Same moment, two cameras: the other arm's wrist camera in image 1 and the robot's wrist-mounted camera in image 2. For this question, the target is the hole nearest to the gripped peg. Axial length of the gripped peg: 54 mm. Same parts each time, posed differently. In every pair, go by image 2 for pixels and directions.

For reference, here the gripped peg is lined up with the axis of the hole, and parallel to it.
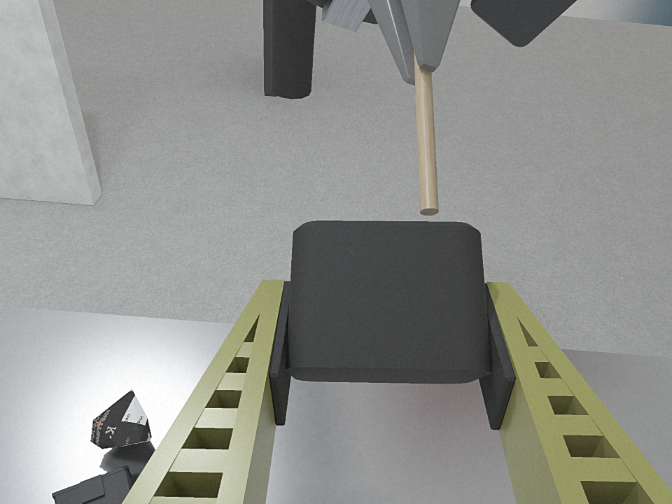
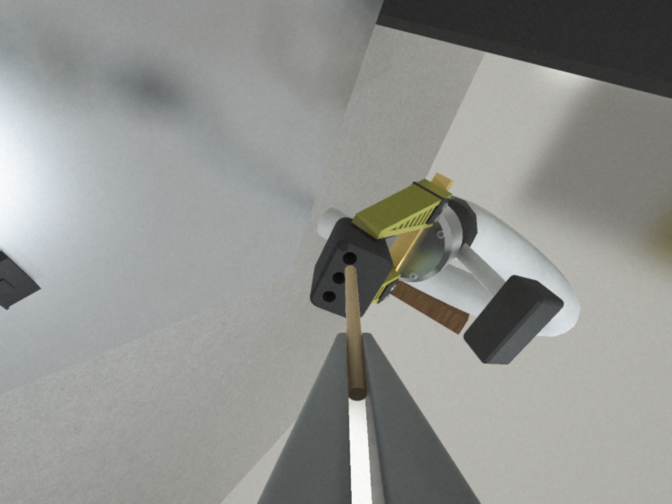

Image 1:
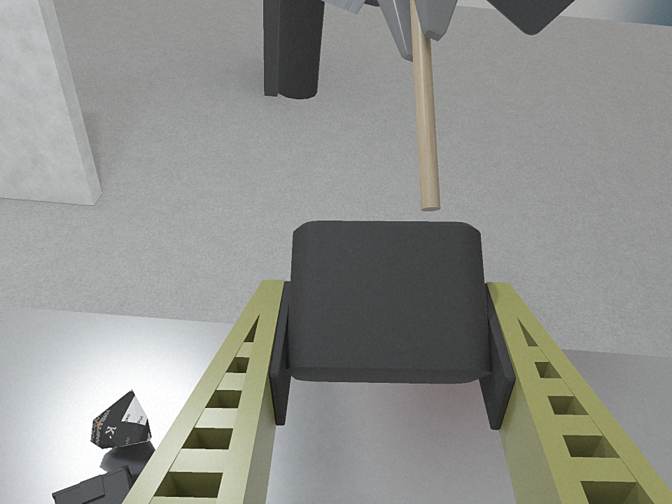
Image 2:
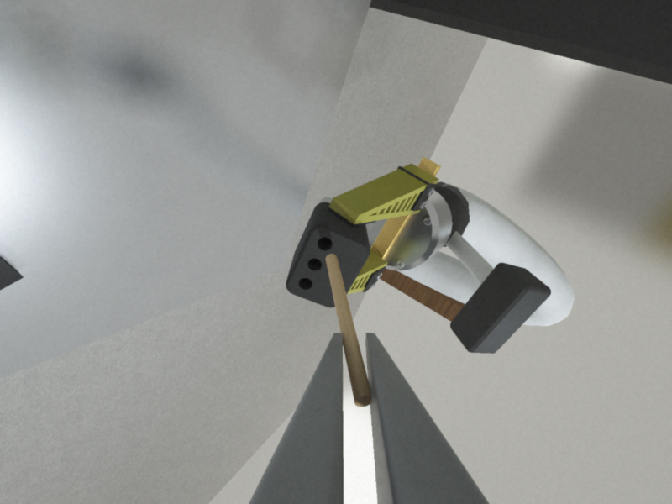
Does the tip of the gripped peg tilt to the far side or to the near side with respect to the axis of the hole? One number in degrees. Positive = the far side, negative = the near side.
-6.1

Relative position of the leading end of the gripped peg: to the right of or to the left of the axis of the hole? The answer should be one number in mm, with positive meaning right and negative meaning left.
2.8

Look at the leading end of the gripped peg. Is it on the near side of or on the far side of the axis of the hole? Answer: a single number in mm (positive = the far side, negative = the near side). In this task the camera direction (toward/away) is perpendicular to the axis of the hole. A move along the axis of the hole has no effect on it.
1.2
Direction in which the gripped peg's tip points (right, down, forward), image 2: [-0.14, -0.56, 0.81]
